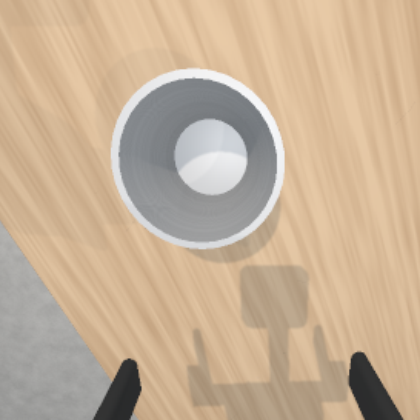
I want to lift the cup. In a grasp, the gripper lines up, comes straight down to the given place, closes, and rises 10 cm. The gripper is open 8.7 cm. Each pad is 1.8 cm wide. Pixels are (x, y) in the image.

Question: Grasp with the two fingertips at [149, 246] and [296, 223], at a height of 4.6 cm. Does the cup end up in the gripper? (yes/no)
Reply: no
